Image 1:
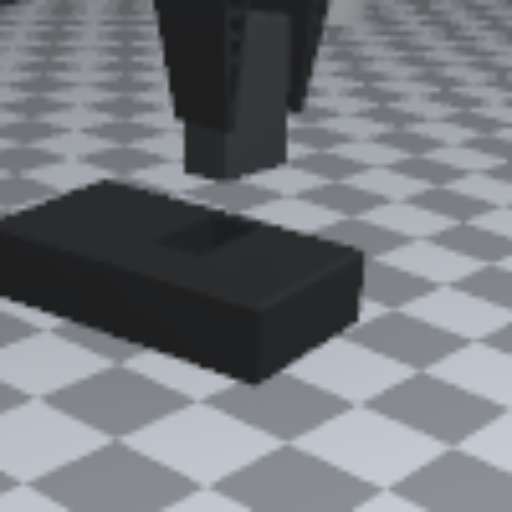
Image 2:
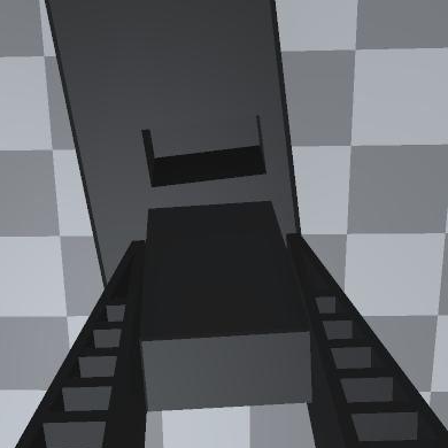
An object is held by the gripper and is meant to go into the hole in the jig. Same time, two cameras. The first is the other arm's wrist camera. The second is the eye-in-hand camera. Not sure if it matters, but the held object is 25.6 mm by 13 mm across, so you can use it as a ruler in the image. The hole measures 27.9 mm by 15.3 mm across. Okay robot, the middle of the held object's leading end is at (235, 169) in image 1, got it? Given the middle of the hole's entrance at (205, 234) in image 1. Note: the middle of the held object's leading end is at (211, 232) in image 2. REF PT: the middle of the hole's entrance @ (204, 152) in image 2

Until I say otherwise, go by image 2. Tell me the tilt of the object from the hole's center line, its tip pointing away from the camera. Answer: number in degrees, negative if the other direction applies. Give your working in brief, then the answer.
If it were straight, the object would be seen about 33° from end-on
It's seen about 30° from end-on
Its back end leans 33 - 30 = 3° towards the camera, so its tip points away from the camera
Answer: 3
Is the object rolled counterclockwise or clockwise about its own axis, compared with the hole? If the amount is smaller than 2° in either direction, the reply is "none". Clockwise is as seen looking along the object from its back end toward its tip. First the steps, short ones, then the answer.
Across its tip, its midline runs from (150, 235) to (272, 228)
Matched to the hole, that would run from (151, 240) to (271, 224)
So it's rolled about 4° clockwise
Answer: clockwise
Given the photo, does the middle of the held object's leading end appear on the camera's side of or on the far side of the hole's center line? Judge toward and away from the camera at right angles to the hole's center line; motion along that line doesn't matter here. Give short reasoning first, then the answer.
Image 2: tip at (211, 232), hole at (204, 152)
Image 1: tip at (235, 169), hole at (205, 234)
Let g be the gap along the axis, d the offset away from image 2's camera, and s the offset to the right in image 2
s ≈ 0.7 mm
In image 2 it looks 16.6 mm out along the axis: 0.44 g + 0.9 d = 16.6
In image 1 it looks 17.2 mm out along the axis: 0.94 g - 0.22 d + 0.27 s = 17.2
Solving: g = 20.1 mm, d = 8.6 mm
Answer: far side
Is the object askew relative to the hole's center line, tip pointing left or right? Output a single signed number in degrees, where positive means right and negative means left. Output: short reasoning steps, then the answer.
Tip at (211, 232)
30 mm back along its center line: (222, 326)
If it were straight, that would be at (217, 334)
The difference has a component of 5.6 px right
At about 6.03 px/mm, that's 5.6 / 6.03 = 0.9 mm
Its back end leans asin(0.9 / 30) = 2° that way, so its tip points left
Answer: -2
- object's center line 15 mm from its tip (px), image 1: (237, 113)
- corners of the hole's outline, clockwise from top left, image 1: (151, 241), (212, 215), (258, 228), (198, 255)
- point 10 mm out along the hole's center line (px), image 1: (207, 199)
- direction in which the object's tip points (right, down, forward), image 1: [0.01, 0.87, 0.49]
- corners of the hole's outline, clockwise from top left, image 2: (141, 130), (259, 115), (266, 173), (151, 187)
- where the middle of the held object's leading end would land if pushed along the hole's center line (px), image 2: (208, 184)
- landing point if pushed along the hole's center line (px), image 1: (232, 242)
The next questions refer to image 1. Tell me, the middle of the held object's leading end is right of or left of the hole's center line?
right
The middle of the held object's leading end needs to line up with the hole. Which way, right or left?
left
